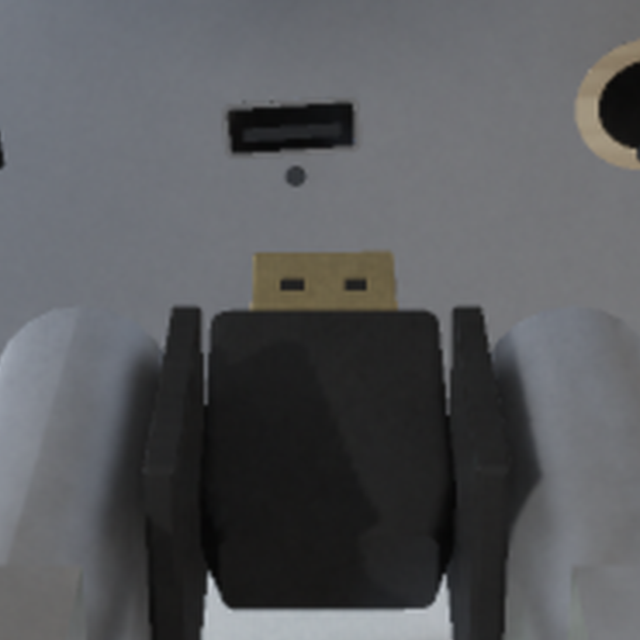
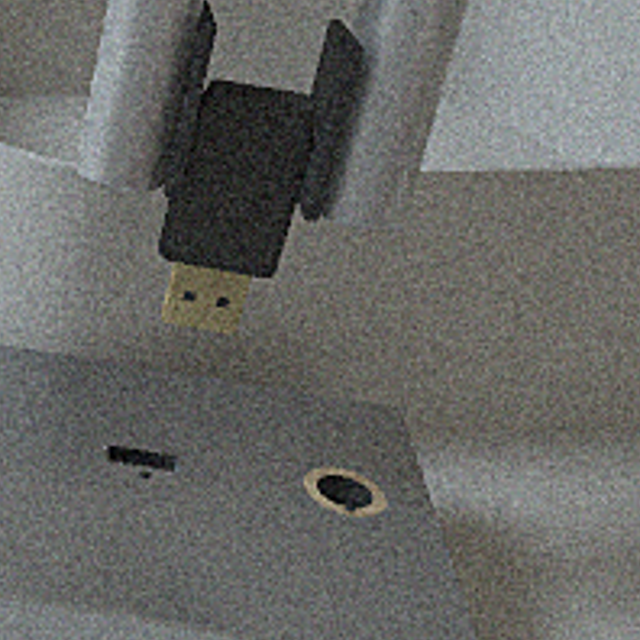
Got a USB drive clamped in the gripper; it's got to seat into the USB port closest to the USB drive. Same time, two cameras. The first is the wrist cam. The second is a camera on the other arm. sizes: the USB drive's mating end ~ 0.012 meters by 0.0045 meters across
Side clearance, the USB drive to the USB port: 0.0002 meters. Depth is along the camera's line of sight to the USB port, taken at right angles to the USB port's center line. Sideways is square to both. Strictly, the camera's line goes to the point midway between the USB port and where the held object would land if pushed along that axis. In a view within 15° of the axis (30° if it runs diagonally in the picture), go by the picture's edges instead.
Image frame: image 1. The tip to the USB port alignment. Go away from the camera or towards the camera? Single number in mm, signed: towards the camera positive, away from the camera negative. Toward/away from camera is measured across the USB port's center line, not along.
0

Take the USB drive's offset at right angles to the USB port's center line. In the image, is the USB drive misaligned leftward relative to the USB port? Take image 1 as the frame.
No

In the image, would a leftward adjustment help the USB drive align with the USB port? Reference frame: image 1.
Yes

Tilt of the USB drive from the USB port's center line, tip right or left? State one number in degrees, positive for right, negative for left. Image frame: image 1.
0

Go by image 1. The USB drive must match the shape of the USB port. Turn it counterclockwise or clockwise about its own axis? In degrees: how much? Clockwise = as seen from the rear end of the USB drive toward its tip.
4° counterclockwise

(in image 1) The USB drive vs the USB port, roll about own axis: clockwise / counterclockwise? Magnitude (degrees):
4° clockwise

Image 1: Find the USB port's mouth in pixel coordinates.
[291, 128]

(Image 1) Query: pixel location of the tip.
[323, 273]

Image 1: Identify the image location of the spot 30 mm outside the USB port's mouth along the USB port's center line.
[290, 287]

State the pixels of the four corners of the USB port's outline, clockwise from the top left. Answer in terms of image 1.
[226, 109], [353, 101], [355, 146], [231, 154]

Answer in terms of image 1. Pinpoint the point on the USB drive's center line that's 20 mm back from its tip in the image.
[325, 404]

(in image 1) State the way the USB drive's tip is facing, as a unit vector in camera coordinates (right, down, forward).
[-0.01, -0.59, 0.81]

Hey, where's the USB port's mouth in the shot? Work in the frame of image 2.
[143, 458]

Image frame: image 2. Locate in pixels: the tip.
[197, 322]

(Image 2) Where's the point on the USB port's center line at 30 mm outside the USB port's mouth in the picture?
[183, 311]

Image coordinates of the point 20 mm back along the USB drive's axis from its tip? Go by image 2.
[227, 215]

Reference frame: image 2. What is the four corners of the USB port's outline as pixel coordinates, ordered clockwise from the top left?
[107, 445], [177, 456], [179, 472], [108, 460]

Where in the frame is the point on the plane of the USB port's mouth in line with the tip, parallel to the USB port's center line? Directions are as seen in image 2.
[159, 460]

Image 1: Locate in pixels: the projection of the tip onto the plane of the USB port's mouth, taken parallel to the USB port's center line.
[320, 124]
